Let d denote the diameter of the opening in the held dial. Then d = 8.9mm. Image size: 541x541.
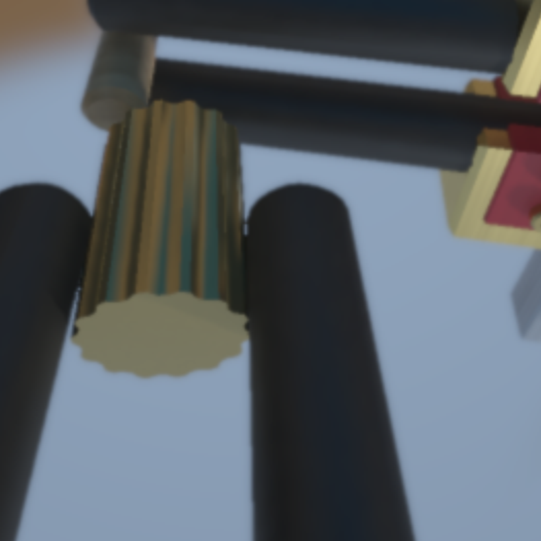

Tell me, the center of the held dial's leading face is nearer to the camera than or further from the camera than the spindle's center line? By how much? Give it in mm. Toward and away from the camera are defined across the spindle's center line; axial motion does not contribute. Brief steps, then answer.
Leading end at (173, 147), spindle at (111, 116)
Gap along the axis ≈ 3.0 mm
Pushed straight on, it lands at (175, 129)
Its miss has a component of 4.7 px further from the camera
Scale that way ≈ 5.12 px/mm
Offset = 4.7 / 5.12 = 0.9 mm
Answer: further, 0.9 mm

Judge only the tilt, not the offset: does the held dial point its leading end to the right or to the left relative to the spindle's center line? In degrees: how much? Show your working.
Leading end at (173, 147)
20 mm back along its center line: (164, 306)
If it were straight, that would be at (156, 307)
The difference has a component of 7.9 px to the right
At about 9.89 px/mm, that's 7.9 / 9.89 = 0.8 mm
Its back end leans asin(0.8 / 20) = 2° that way, so its leading end points to the left
Answer: left, 2 deg
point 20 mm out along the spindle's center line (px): (78, 265)
